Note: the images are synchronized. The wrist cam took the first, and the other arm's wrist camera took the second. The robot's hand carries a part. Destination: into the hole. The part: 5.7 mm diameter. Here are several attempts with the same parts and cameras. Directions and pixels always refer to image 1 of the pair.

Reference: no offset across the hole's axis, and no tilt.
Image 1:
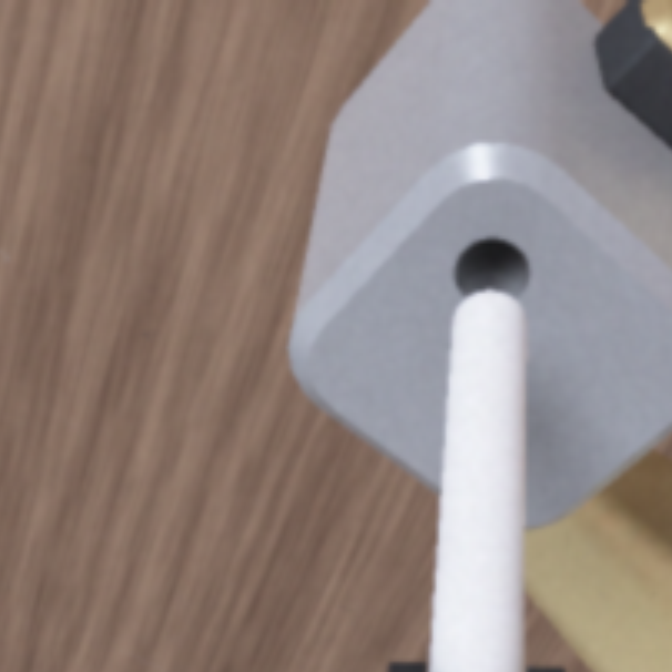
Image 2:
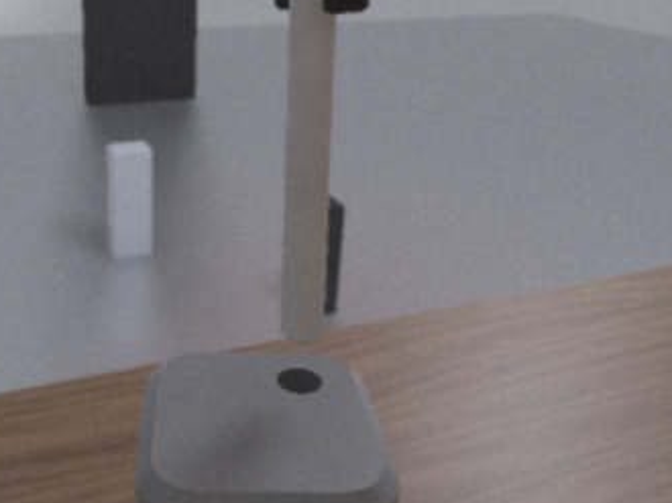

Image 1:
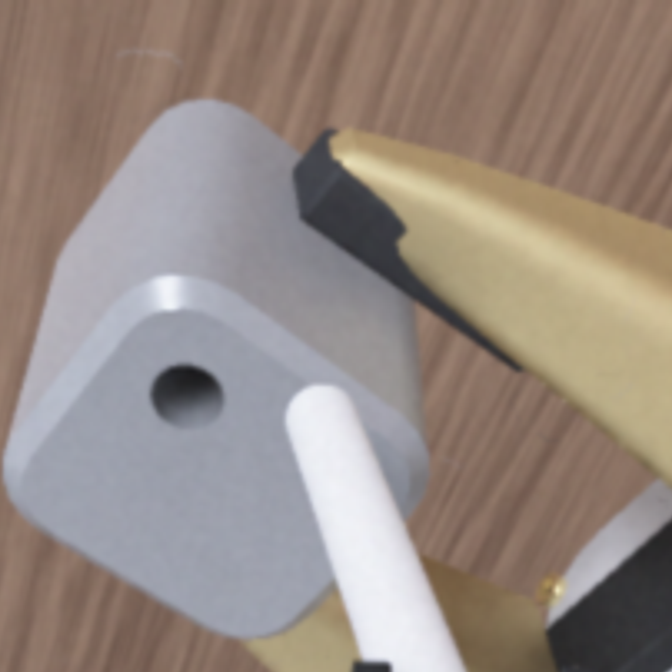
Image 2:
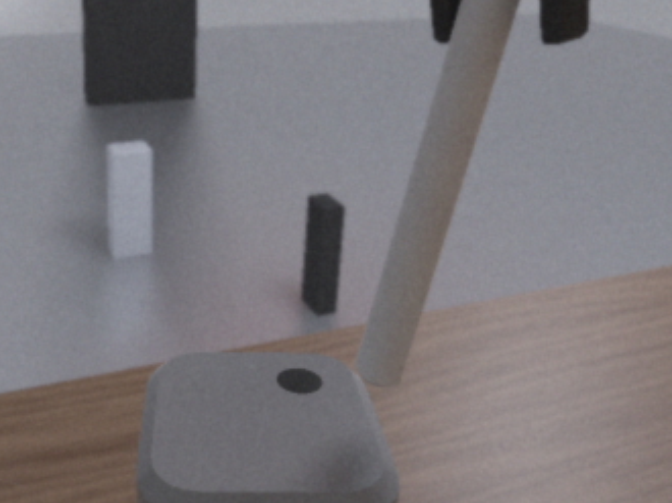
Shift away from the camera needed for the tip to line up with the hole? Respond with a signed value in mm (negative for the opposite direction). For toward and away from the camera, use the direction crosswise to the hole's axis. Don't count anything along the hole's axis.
3
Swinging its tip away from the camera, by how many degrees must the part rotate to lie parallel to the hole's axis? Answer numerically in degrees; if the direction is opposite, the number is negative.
-8
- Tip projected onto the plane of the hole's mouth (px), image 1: [320, 381]
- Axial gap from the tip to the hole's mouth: 5 mm

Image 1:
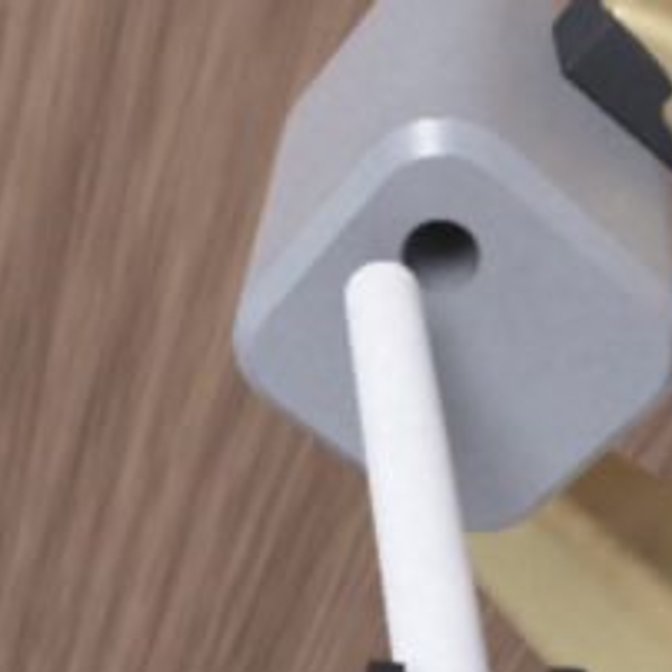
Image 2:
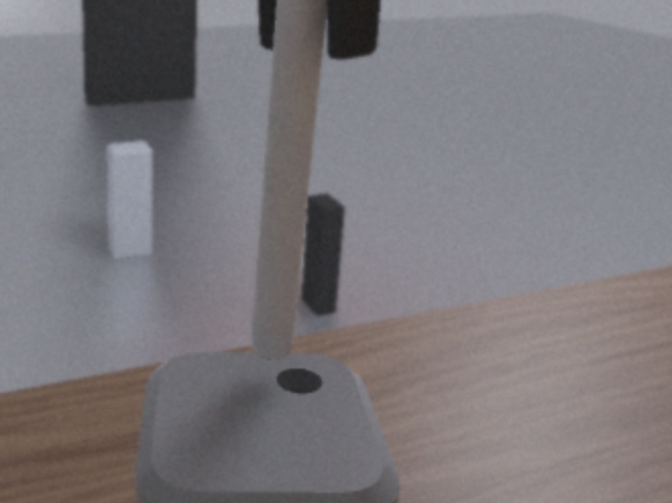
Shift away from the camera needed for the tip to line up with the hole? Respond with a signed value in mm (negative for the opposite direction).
-2
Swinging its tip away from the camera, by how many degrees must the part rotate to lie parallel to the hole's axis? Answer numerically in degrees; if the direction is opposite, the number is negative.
4
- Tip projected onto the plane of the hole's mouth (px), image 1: [384, 269]
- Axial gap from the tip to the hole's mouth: 3 mm
